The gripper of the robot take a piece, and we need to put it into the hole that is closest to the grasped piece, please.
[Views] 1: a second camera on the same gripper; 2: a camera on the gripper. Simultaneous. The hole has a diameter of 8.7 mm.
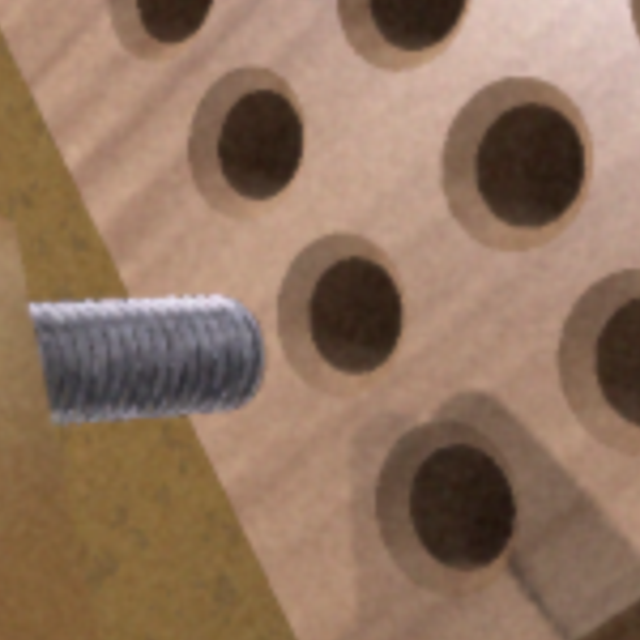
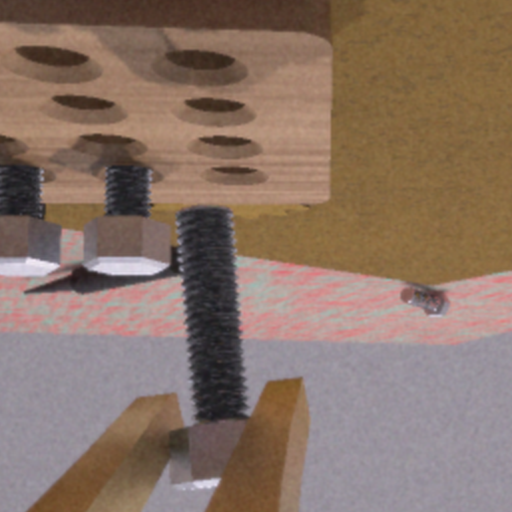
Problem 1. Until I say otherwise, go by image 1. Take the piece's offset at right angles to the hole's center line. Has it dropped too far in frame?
Yes
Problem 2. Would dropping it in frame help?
No
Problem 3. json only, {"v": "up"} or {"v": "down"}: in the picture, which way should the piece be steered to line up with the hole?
{"v": "up"}
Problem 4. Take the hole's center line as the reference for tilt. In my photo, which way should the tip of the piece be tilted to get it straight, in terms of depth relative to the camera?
Away from the camera
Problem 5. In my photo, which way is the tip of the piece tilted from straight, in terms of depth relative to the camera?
Toward the camera
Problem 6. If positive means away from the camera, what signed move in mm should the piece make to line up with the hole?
+3 mm
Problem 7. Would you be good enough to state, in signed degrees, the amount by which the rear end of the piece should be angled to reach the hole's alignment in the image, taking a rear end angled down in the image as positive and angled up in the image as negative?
-4.0°
